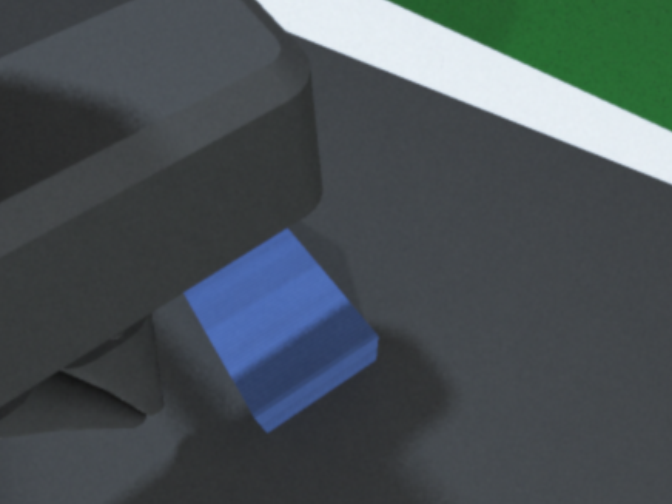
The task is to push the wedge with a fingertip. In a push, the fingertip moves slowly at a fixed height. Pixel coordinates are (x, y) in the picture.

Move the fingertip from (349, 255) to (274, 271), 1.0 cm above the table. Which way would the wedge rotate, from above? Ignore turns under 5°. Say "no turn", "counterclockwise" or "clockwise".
counterclockwise
